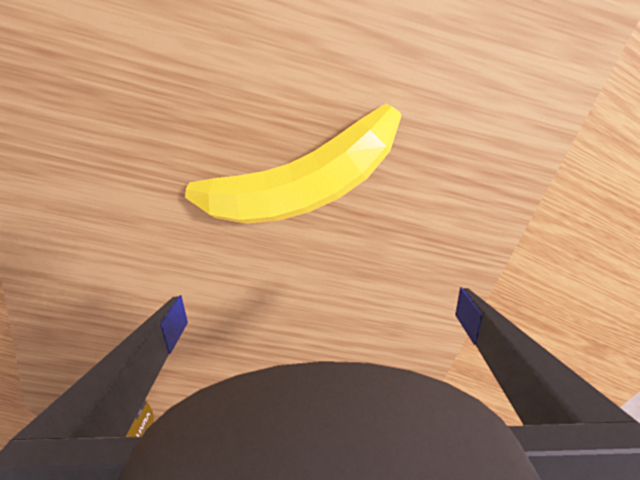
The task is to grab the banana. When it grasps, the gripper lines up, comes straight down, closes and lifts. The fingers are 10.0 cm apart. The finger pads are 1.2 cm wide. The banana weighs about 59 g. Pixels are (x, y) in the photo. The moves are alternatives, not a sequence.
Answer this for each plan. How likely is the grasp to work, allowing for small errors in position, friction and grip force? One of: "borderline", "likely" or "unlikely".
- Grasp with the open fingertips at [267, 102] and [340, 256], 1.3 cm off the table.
borderline
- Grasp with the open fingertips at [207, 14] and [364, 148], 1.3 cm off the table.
unlikely
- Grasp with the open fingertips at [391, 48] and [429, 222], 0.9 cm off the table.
unlikely
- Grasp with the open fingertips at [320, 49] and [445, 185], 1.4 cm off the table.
unlikely
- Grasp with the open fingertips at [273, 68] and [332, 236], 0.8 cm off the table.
likely
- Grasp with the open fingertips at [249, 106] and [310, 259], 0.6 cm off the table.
likely
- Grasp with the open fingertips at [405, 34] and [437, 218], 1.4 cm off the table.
unlikely
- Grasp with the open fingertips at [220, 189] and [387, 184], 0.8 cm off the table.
unlikely
